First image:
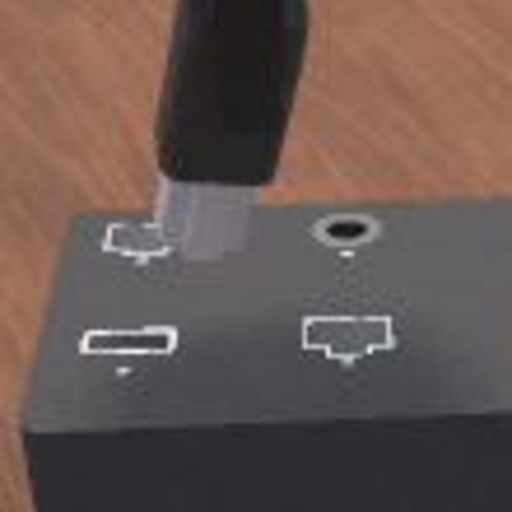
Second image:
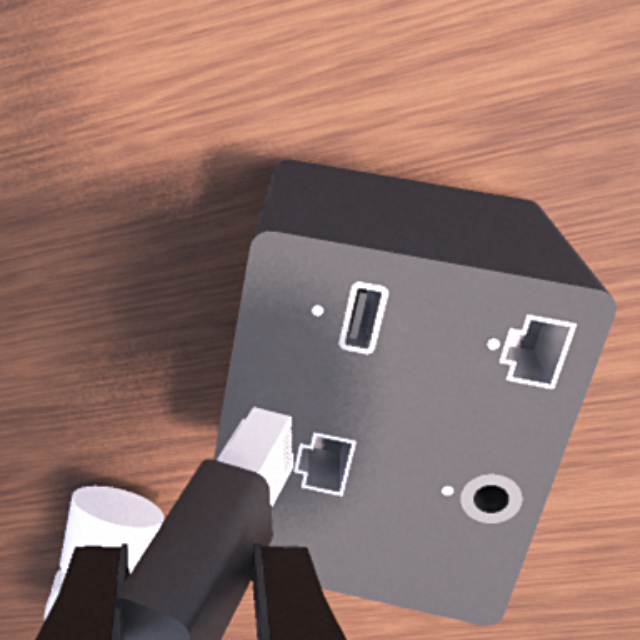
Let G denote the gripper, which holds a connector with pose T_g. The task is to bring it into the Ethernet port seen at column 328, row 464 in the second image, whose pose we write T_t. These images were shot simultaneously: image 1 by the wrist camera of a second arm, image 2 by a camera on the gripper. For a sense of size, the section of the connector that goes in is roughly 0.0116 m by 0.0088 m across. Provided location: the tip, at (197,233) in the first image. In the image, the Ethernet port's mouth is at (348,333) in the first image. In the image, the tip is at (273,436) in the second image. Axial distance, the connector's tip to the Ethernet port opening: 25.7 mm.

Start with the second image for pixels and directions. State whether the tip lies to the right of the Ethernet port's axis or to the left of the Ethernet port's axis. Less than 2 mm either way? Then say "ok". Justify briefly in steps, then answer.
Tip at (273,436), Ethernet port at (328,464)
Gap along the axis ≈ 25.7 mm
Pushed straight in, it lands at (283,367)
Its miss has a component of 51.8 px left
Scale that way ≈ 5.0 px/mm
Offset = 51.8 / 5.0 = 10.4 mm
Answer: Left
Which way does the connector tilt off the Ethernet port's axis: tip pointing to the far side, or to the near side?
Near side
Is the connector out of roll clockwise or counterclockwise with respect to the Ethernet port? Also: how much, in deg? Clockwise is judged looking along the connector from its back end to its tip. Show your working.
Across its tip, its midline runs from (250,430) to (298,443)
Matched to the Ethernet port, that would run from (250,427) to (298,446)
So it's rolled about 10° counterclockwise
Answer: Counterclockwise, 10 deg
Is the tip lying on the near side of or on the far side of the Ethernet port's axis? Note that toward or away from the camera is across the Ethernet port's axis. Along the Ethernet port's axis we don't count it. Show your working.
The second image: tip at (273,436), Ethernet port at (328,464)
The first image: tip at (197,233), Ethernet port at (348,333)
Let g be the gap along the axis, d the offset away from the second image's camera, and s the offset to the right in the second image
s ≈ -10.4 mm
In the second image it looks -4.1 mm out along the axis: 0.55 g + 0.83 d + 0.04 s = -4.1
In the first image it looks 15.1 mm out along the axis: 0.85 g + 0.05 d + 0.53 s = 15.1
Solving: g = 25.5 mm, d = -21.3 mm
Answer: Near side
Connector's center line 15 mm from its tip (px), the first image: (214,156)
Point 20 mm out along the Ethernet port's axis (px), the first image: (341,219)
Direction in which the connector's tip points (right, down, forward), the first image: [-0.29, 0.62, 0.73]
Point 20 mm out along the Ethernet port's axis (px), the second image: (326,525)
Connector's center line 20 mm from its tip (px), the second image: (224,521)
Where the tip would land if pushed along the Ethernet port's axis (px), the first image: (214,384)
